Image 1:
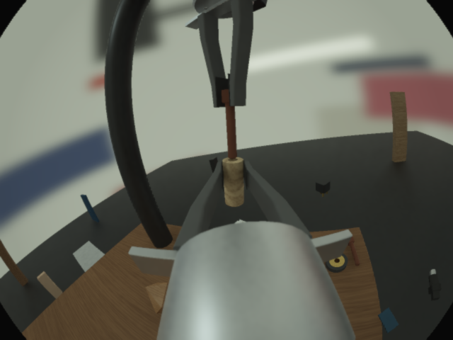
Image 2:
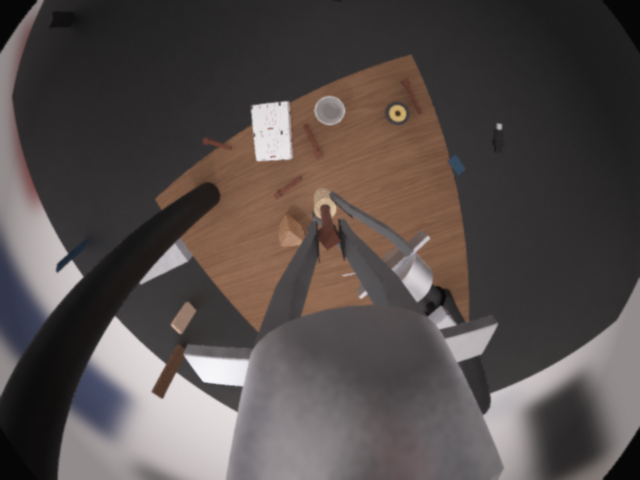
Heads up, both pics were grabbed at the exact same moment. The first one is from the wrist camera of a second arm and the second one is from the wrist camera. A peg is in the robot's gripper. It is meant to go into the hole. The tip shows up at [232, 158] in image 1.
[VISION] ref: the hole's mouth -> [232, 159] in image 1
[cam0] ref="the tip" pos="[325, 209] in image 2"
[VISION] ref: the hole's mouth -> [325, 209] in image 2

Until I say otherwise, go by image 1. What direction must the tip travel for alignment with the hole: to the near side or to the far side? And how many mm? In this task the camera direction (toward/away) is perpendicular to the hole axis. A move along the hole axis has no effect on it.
0.3 mm to the near side
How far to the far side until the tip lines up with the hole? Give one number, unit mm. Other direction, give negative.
-0.3
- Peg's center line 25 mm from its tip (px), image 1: [231, 135]
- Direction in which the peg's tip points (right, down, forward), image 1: [0.05, 0.94, 0.34]
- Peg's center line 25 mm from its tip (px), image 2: [326, 217]
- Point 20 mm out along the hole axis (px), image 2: [326, 215]
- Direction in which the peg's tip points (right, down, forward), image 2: [-0.03, -0.42, 0.91]
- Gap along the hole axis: 1.8 mm
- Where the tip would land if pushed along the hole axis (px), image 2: [324, 209]
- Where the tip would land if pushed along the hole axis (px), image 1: [232, 159]
